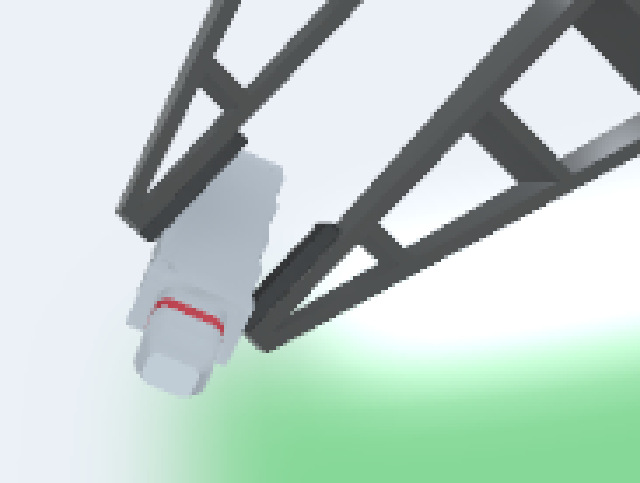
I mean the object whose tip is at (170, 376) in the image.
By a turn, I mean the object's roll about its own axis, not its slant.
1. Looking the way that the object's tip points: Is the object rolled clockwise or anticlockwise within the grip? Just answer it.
Clockwise

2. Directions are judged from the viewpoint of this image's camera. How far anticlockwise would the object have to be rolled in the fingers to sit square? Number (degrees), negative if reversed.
-21

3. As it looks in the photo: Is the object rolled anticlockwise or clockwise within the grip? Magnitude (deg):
Anticlockwise, 21°

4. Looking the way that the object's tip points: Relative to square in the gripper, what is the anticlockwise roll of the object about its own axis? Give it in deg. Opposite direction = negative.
-21
